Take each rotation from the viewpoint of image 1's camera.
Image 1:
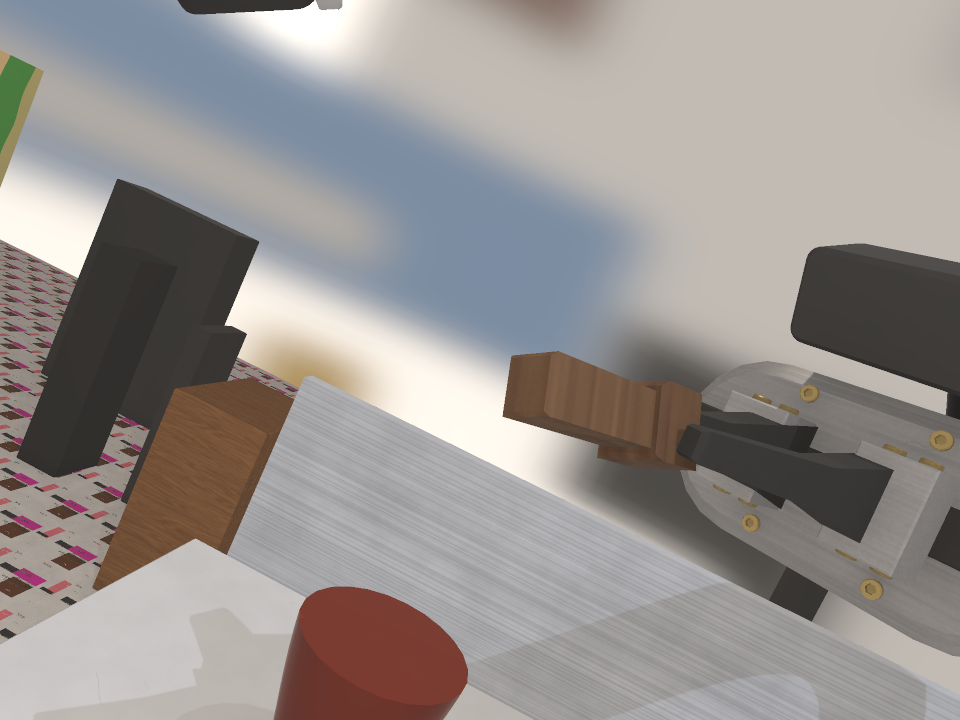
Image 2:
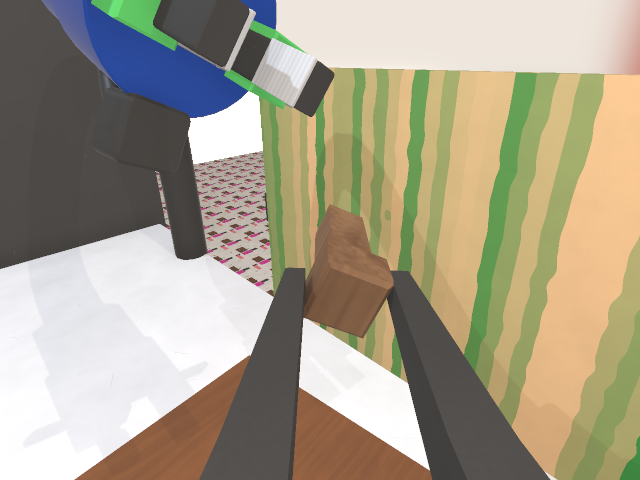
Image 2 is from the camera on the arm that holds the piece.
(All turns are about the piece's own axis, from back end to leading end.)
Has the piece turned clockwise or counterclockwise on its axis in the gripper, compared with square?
counterclockwise

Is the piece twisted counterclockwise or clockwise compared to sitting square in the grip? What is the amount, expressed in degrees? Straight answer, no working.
counterclockwise, 21°
